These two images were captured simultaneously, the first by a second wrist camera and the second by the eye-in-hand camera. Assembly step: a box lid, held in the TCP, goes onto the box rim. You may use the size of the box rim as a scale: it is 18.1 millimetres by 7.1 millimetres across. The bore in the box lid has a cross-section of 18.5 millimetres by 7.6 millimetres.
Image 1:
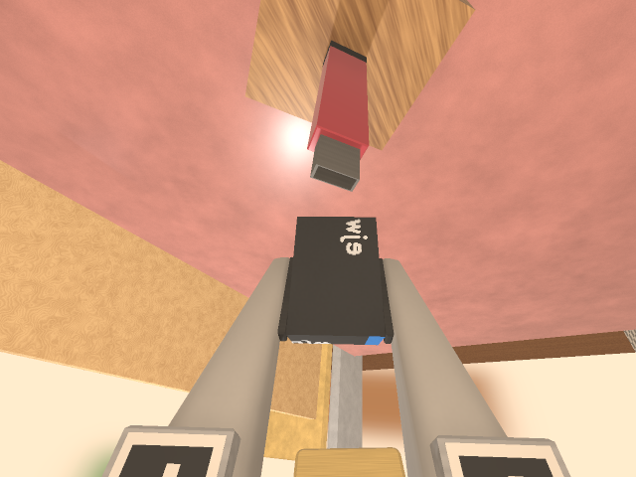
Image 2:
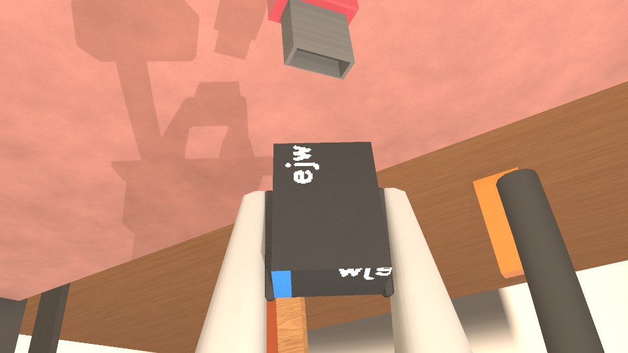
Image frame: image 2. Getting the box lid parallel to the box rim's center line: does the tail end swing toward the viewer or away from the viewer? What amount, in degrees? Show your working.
Leading end at (321, 158)
30 mm back along its center line: (329, 267)
If it were straight, that would be at (334, 274)
The difference has a component of 6.5 px toward the viewer
At about 1.55 px/mm, that's 6.5 / 1.55 = 4.2 mm
Its tail end leans asin(4.2 / 30) = 8° that way, so its leading end points away from the viewer
Answer: 8° away
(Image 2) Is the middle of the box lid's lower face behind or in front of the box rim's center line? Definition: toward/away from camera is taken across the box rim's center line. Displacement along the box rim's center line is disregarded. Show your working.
Image 2: leading end at (321, 158), box rim at (319, 63)
Image 1: leading end at (336, 226), box rim at (334, 178)
Let g be the gap along the axis, d the offset away from image 2's camera, and s the offset to the right in image 2
s ≈ -2.5 mm
In image 2 it looks 22.9 mm out along the axis: 0.71 g + 0.7 d + 0.01 s = 22.9
In image 1 it looks 14.9 mm out along the axis: 0.66 g - 0.74 d + 0.13 s = 14.9
Solving: g = 28.0 mm, d = 4.4 mm
Answer: Behind
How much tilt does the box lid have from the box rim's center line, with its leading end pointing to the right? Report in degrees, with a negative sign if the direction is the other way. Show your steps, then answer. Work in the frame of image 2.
Leading end at (321, 158)
30 mm back along its center line: (329, 267)
If it were straight, that would be at (334, 274)
The difference has a component of 4.2 px to the left
At about 4.74 px/mm, that's 4.2 / 4.74 = 0.9 mm
Its tail end leans asin(0.9 / 30) = 2° that way, so its leading end points to the right
Answer: 2
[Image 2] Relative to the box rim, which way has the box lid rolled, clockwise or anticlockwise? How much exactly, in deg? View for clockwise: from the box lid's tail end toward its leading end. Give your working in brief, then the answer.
Across its leading end, its midline runs from (274, 159) to (367, 157)
Matched to the box rim, that would run from (277, 147) to (362, 169)
So it's rolled about 22° anticlockwise
Answer: 22° anticlockwise
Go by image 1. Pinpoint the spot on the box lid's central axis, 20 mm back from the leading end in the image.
(335, 288)
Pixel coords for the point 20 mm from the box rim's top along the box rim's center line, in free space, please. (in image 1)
(331, 217)
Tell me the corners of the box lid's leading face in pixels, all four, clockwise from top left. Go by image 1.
(297, 215), (375, 216), (371, 236), (301, 236)
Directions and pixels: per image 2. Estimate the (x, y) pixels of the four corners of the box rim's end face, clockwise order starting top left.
(293, 45), (355, 62), (343, 79), (284, 64)
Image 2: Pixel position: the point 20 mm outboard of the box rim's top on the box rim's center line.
(327, 121)
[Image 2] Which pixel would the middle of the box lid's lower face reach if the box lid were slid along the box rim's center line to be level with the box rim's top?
(312, 76)
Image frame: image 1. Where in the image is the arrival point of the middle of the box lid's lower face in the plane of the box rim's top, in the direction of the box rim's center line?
(340, 169)
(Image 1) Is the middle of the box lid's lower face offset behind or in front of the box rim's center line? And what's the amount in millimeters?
4.7 mm in front
